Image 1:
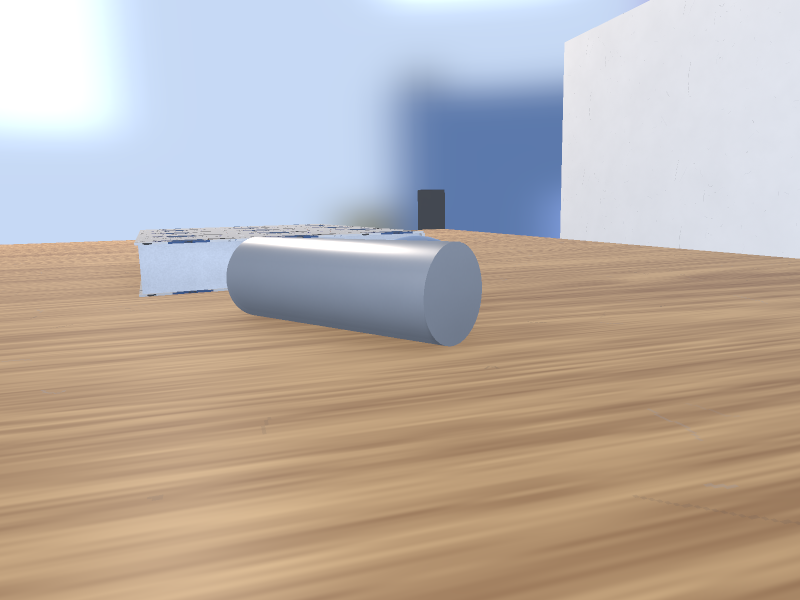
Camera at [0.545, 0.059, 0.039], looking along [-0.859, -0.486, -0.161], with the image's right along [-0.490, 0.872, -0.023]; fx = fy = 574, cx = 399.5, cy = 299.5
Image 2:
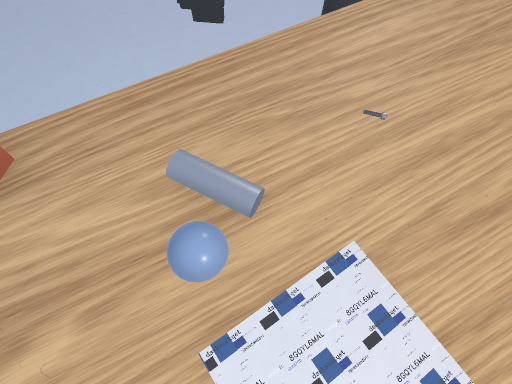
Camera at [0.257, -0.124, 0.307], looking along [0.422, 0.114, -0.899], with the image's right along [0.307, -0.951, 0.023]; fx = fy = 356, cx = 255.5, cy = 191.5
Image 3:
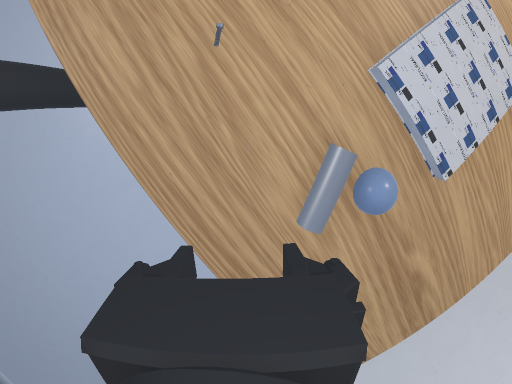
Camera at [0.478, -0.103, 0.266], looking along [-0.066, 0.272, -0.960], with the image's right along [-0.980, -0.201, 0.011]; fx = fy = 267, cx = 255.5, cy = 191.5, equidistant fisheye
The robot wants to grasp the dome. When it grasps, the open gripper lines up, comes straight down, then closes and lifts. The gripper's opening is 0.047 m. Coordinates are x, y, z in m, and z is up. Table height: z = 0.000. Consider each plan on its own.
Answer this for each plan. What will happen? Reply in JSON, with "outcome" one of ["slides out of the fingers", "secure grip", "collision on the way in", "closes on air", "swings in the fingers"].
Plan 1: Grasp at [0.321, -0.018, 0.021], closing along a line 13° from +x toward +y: {"outcome": "closes on air"}
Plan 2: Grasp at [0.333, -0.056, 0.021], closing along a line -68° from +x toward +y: {"outcome": "slides out of the fingers"}
